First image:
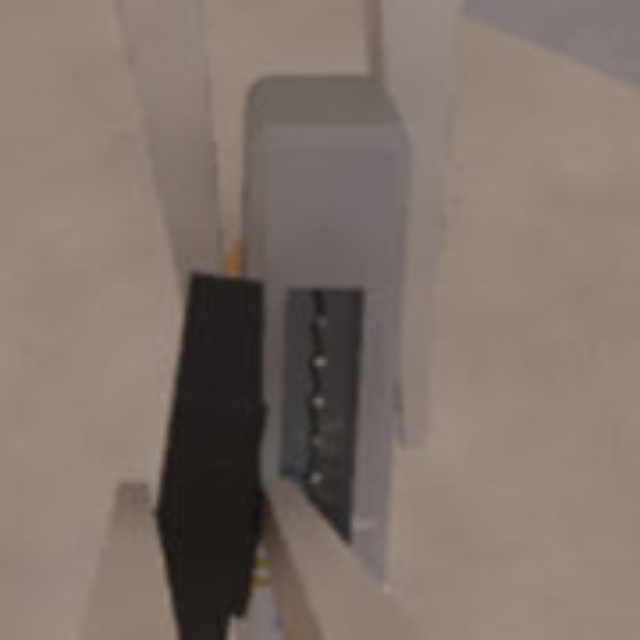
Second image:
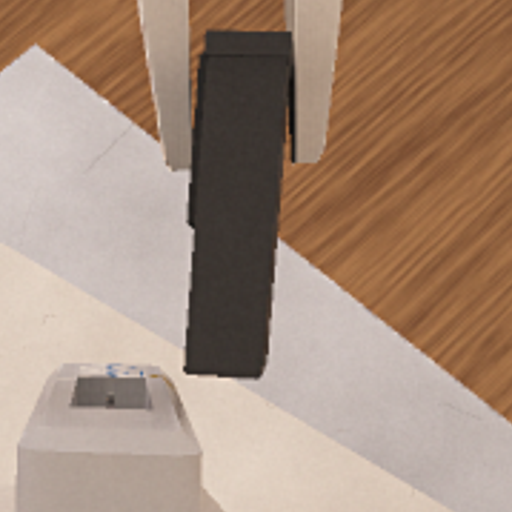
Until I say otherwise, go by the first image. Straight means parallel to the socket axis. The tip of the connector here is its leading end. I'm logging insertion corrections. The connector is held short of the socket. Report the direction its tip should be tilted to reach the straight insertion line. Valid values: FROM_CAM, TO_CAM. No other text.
FROM_CAM

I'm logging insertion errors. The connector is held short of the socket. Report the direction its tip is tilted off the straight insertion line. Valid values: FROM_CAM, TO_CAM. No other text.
TO_CAM

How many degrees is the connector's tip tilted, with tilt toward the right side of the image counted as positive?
2°

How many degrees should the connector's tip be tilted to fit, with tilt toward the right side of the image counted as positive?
-2°

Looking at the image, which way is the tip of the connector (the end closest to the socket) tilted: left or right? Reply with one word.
right

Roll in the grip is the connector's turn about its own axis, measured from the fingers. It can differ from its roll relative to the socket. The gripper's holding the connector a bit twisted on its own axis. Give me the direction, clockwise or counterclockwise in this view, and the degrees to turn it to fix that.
Counterclockwise, 7°

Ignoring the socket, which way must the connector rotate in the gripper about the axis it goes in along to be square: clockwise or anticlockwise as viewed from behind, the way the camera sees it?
anticlockwise

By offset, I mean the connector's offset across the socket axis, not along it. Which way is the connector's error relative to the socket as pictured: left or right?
Left

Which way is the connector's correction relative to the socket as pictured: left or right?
Right

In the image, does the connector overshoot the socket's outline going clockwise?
Yes.

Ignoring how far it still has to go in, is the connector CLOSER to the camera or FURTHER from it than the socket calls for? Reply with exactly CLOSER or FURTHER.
CLOSER
